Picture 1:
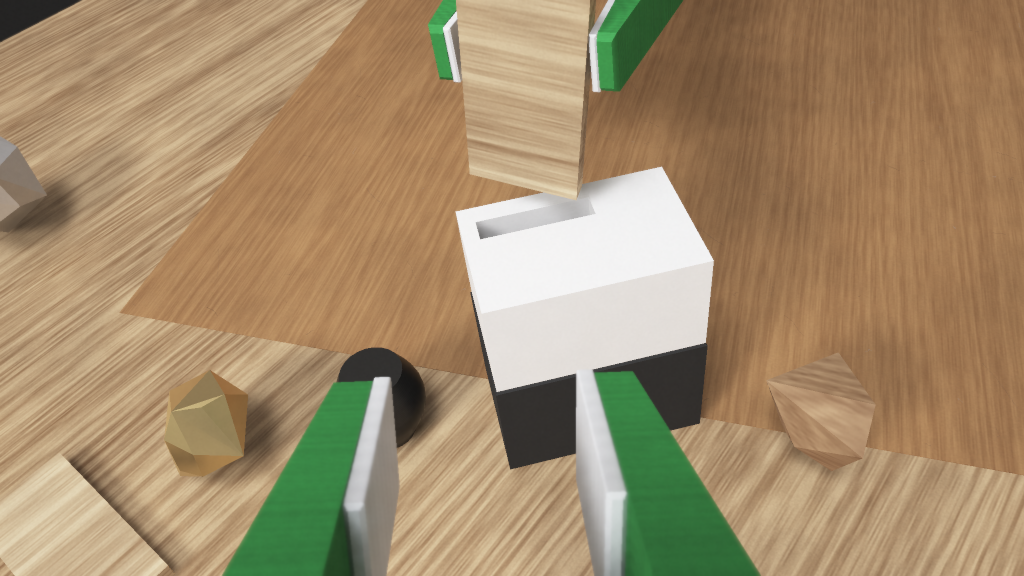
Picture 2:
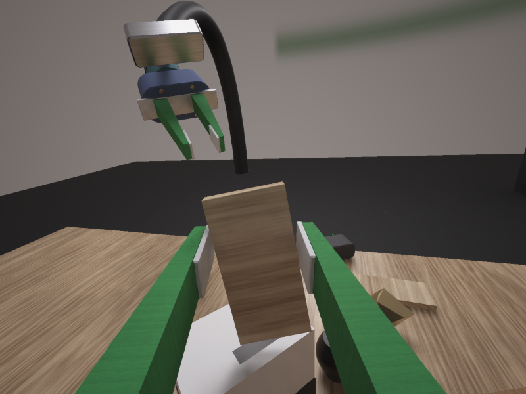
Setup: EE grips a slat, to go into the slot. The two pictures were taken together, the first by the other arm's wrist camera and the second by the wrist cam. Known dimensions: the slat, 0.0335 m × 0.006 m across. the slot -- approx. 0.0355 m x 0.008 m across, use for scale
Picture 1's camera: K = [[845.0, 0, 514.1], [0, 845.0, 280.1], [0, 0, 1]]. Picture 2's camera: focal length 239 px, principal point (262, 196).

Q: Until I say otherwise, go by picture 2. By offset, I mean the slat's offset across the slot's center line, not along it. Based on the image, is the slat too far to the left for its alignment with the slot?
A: No

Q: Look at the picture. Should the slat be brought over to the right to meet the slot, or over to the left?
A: left

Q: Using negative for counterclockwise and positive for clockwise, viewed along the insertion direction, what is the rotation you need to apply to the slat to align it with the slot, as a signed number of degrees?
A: -31.6°

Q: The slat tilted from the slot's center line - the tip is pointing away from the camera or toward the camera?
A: Toward

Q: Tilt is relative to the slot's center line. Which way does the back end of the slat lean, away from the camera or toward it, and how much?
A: Away from the camera, 5.6 degrees.

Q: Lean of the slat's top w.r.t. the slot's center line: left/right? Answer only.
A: Left

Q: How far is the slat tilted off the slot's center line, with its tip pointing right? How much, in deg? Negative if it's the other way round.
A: 7.3

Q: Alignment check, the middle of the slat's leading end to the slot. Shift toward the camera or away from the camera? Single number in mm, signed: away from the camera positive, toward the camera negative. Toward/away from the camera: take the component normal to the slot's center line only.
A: 5.9

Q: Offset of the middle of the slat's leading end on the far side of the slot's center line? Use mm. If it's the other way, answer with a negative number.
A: -5.9

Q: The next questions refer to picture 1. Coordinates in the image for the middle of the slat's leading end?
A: (525, 180)

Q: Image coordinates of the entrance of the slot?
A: (535, 218)

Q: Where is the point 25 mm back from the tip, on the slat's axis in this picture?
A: (525, 118)

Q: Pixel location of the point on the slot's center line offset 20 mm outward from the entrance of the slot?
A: (529, 165)

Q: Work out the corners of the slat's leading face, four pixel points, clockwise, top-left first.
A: (476, 161), (582, 186), (576, 200), (469, 174)

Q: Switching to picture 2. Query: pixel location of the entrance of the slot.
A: (266, 337)

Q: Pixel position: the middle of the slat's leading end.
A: (275, 333)

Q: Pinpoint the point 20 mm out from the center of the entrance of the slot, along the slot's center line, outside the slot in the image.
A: (264, 306)

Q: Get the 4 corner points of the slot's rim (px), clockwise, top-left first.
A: (232, 351), (288, 315), (298, 325), (240, 364)

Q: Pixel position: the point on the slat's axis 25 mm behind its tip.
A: (265, 287)

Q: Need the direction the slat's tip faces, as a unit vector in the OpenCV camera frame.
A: [0.20, 0.95, 0.23]

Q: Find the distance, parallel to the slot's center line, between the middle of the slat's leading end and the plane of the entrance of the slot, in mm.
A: 9.0 mm

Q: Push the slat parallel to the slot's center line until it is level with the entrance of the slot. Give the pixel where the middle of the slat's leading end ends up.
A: (276, 347)

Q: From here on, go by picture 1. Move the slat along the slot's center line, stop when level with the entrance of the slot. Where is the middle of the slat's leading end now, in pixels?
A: (528, 203)
